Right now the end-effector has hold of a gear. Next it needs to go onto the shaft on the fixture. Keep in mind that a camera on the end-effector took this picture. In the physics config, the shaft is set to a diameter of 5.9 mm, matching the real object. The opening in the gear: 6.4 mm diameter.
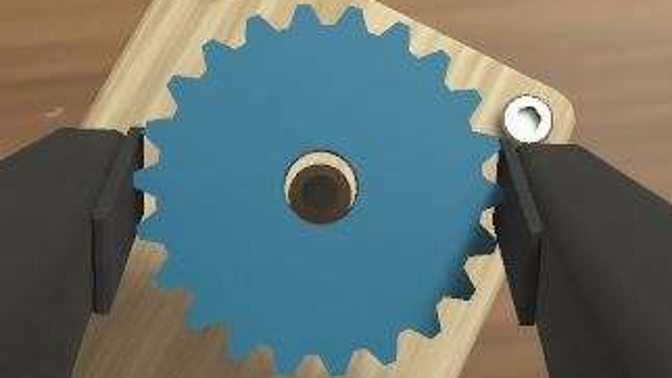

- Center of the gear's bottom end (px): [320, 188]
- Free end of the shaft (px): [320, 193]
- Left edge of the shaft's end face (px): [301, 193]
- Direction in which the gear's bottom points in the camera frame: [-0.05, 0.13, 0.99]
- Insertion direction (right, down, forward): [-0.06, 0.27, 0.96]
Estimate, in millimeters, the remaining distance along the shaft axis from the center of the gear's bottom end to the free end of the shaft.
Unclear when looking along the axis: about 0 to 10 mm. A look from the side would settle it.
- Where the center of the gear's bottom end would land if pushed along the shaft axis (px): [320, 193]
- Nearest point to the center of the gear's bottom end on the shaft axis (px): [320, 187]
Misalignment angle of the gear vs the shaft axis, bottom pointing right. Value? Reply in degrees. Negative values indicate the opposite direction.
0
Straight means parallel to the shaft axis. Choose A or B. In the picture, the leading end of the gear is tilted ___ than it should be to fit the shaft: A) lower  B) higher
B
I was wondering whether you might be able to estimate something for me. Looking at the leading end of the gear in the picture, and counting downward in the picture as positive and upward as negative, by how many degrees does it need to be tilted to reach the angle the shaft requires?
+8°
